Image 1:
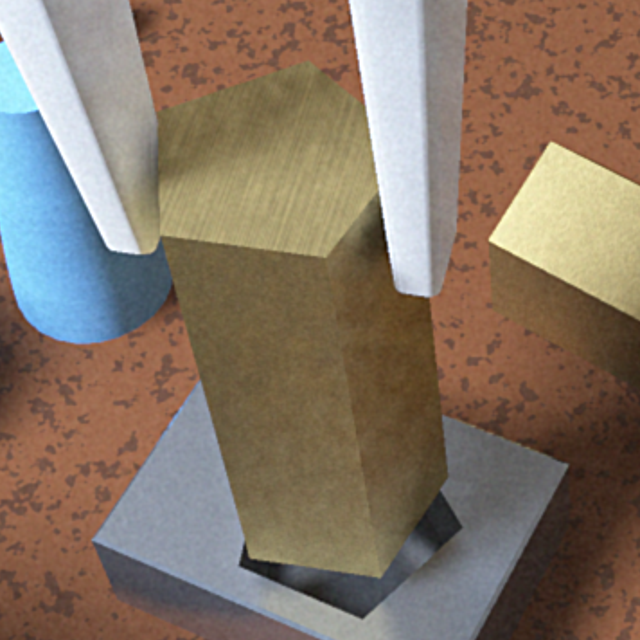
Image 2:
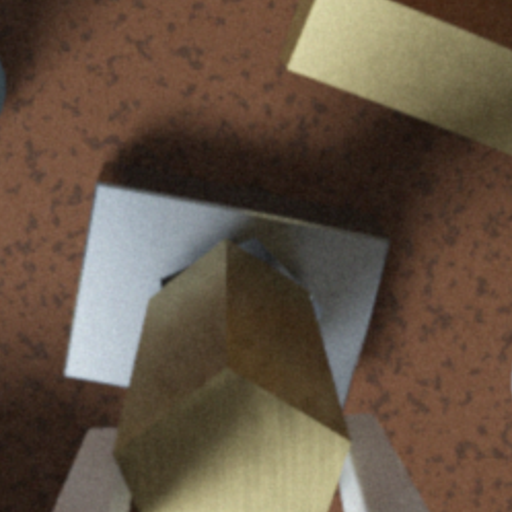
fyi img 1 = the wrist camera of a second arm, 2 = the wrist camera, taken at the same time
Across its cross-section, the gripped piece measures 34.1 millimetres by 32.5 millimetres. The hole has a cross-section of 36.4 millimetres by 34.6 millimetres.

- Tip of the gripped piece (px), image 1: (337, 490)
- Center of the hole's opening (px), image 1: (346, 515)
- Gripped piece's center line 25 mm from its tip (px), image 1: (320, 400)
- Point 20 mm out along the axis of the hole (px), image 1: (333, 451)
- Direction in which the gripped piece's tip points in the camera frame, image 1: [-0.01, 0.57, 0.82]
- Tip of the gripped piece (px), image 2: (230, 319)
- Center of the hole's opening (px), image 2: (236, 319)
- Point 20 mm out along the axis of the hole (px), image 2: (239, 354)
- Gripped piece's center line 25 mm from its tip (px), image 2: (231, 359)
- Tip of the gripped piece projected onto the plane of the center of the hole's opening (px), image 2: (229, 312)
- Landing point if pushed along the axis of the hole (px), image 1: (340, 504)
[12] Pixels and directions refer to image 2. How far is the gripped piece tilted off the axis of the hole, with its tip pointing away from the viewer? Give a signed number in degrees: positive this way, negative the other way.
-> 2.7
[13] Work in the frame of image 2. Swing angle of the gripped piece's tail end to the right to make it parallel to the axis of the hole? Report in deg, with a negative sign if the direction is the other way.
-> 0.8
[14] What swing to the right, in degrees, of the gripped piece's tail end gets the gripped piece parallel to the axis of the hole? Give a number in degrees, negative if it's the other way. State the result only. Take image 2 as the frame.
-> 0.8
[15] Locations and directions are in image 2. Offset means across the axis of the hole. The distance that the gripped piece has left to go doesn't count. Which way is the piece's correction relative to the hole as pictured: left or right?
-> Right
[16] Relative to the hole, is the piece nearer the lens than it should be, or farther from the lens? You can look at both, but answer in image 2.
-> Nearer
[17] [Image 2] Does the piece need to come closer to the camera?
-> No.
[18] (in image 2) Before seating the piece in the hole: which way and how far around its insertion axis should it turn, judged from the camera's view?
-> clockwise 14.9°
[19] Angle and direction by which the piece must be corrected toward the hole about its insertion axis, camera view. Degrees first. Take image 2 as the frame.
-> 14.9° clockwise
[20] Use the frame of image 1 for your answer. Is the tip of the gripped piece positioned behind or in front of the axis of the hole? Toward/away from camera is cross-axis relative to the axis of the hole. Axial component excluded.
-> Behind
